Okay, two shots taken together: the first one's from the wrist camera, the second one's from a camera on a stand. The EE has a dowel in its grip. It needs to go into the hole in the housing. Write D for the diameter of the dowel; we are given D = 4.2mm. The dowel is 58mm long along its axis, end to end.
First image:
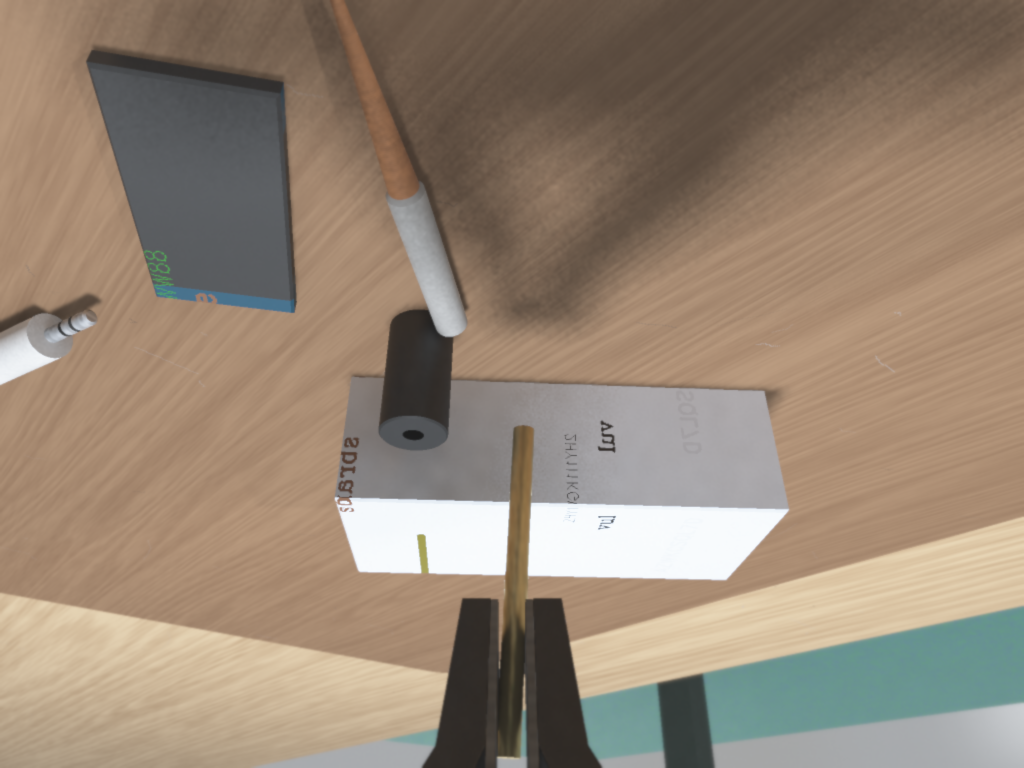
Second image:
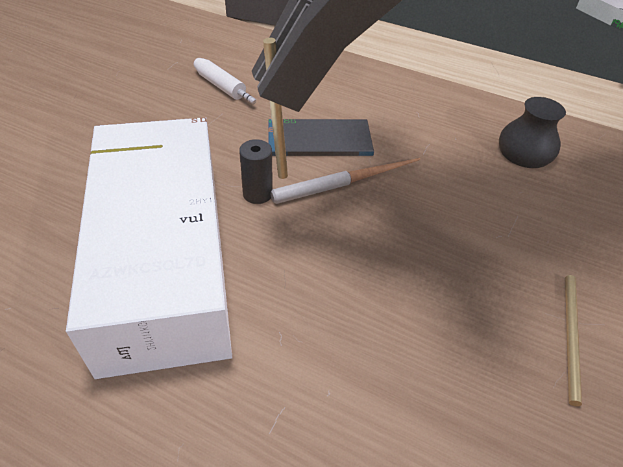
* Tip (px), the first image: [523, 429]
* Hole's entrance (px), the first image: [413, 435]
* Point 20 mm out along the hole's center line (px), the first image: [405, 525]
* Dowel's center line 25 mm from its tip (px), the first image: [517, 554]
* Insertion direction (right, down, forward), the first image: [0.00, -0.84, 0.54]
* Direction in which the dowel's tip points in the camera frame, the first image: [0.05, -0.88, 0.48]
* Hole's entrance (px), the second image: [255, 148]
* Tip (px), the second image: [282, 175]
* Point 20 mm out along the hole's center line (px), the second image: [253, 110]
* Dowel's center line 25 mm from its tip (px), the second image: [277, 124]
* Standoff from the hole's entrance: 2.9 mm
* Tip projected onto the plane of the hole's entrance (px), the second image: [282, 180]
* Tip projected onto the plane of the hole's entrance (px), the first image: [523, 417]
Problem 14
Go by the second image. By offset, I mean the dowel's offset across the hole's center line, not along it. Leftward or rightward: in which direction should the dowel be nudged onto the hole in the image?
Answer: Leftward
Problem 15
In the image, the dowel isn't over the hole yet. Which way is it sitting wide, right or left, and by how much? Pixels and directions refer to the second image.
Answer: Right, 11.4 mm
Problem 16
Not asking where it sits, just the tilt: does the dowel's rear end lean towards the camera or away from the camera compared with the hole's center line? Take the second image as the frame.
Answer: Away
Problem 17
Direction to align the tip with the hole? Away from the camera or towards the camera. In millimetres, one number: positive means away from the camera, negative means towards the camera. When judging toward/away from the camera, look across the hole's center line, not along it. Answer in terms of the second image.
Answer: 21.1
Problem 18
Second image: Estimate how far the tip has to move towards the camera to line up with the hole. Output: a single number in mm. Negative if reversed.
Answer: -21.1
